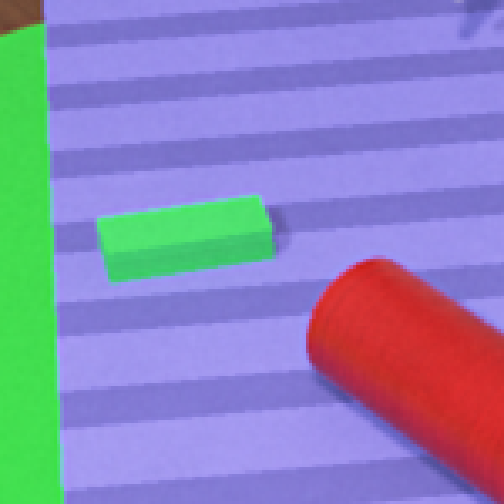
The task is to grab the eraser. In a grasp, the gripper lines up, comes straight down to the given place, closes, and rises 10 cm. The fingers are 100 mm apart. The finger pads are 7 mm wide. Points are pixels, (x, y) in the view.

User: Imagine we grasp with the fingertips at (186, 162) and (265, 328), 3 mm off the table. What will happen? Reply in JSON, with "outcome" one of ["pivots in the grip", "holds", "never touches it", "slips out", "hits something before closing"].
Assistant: {"outcome": "holds"}
